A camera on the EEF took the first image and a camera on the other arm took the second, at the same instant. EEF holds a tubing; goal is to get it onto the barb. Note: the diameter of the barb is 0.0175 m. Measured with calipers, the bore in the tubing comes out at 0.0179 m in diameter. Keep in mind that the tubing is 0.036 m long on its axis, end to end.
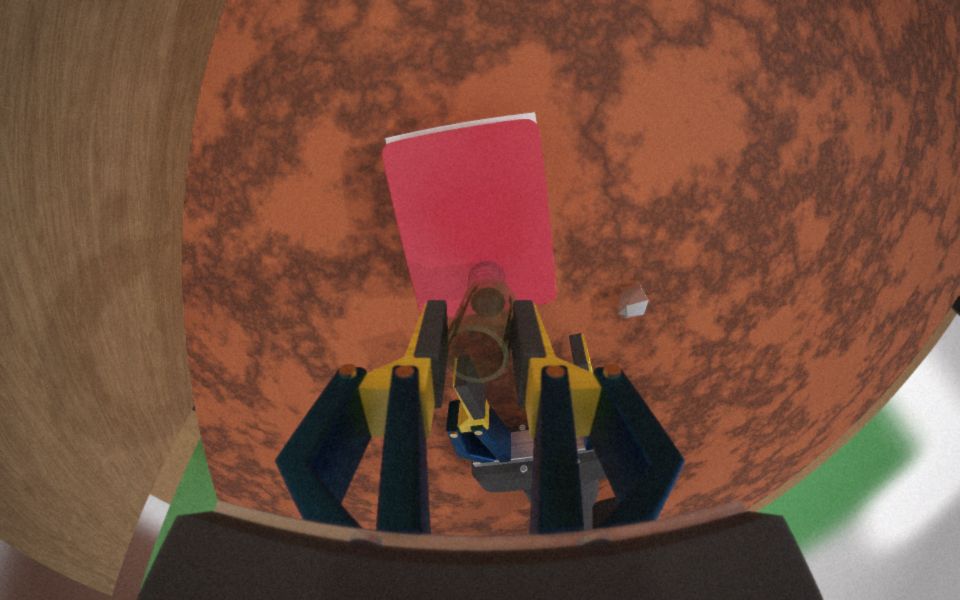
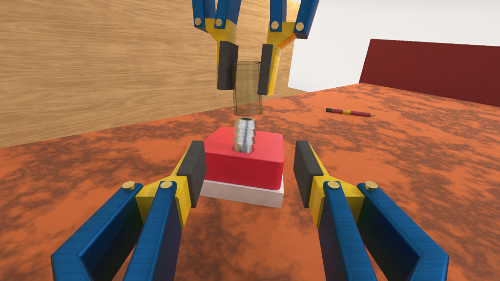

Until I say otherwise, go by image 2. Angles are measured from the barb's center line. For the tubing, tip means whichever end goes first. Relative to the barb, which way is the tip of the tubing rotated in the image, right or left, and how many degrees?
Right, 8 degrees
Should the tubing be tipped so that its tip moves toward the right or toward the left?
Its tip should move toward the left.
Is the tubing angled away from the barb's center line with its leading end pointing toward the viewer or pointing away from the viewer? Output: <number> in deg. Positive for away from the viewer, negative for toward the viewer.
-3
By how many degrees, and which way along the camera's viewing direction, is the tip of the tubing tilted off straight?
3° toward the camera
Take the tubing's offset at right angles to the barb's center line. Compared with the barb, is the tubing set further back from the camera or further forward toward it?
Further back
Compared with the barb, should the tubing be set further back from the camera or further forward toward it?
Further forward
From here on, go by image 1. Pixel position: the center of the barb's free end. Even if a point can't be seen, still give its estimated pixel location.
(487,302)
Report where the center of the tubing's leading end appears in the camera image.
(490,303)
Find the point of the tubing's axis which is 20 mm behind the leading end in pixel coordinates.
(482,329)
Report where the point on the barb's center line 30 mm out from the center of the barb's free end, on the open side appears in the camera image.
(489,344)
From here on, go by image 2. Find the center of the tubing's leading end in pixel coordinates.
(248,114)
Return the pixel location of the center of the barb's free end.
(246,118)
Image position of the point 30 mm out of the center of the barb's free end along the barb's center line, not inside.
(250,77)
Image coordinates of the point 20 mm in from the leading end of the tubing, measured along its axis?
(247,86)
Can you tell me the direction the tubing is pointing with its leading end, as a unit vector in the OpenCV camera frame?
[0.04, 0.98, 0.22]
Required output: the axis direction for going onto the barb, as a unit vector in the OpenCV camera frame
[-0.10, 0.96, 0.27]
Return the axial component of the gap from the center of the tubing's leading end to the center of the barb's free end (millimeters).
3.5
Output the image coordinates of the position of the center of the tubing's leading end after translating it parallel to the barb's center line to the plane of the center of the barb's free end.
(248,118)
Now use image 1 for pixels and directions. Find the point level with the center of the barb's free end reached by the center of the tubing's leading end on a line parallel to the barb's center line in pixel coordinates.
(489,299)
